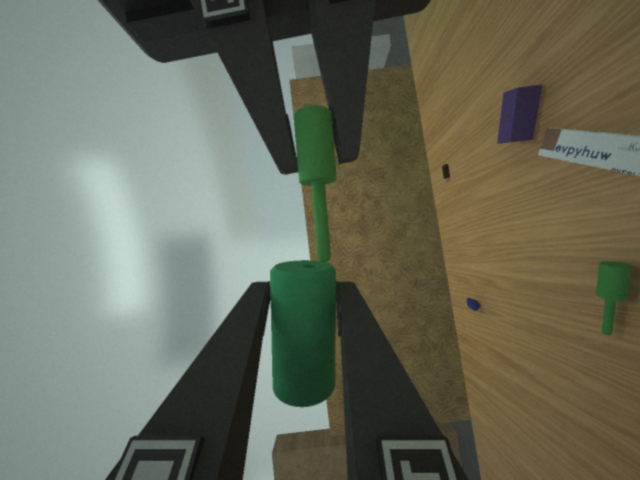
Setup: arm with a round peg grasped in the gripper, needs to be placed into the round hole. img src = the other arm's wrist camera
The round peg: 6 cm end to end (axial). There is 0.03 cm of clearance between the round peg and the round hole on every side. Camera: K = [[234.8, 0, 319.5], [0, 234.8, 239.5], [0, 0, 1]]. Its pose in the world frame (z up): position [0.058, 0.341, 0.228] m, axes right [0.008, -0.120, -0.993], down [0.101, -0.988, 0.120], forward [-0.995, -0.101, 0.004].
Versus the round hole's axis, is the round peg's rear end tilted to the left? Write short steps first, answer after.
Tip at [324, 262]
50 mm back along its center line: [314, 139]
If it were straight, that would be at [324, 136]
The difference has a component of 10.3 px to the left
At about 2.51 px/mm, that's 10.3 / 2.51 = 4.1 mm
Its rear end leans asin(4.1 / 50) = 5° that way, so its tip points to the right
=> Yes

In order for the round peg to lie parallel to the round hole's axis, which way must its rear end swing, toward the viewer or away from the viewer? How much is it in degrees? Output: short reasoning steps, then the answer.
Tip at [324, 262]
50 mm back along its center line: [314, 139]
If it were straight, that would be at [324, 136]
The difference has a component of 2.0 px away from the viewer
At about 0.83 px/mm, that's 2.0 / 0.83 = 2.4 mm
Its rear end leans asin(2.4 / 50) = 3° that way, so its tip points toward the viewer
=> Toward, 3°

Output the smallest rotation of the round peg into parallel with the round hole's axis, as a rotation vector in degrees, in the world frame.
[-5, 0, -3]

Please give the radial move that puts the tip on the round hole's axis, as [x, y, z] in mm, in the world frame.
[-6.7, 0.7, 6.1]

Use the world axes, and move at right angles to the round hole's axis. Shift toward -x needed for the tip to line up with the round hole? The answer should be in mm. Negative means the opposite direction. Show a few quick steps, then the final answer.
Move to the right ≈ -6.2 mm, along [0.00, -0.12, -0.99]
Move away from the viewer ≈ 6.7 mm, along [-1.00, 0.00, 0.00]
x: -6.2 × 0.0 + 6.7 × -1.0 = -6.7 mm
=> 6.7
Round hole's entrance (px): [310, 265]
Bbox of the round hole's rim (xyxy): [303, 264, 317, 267]
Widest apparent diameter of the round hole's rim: 14 px
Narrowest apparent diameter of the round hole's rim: 3 px
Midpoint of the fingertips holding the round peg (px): [319, 165]
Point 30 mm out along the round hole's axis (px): [310, 197]
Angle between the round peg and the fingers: 9°
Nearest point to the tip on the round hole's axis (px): [310, 259]
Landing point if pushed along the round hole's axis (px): [324, 269]
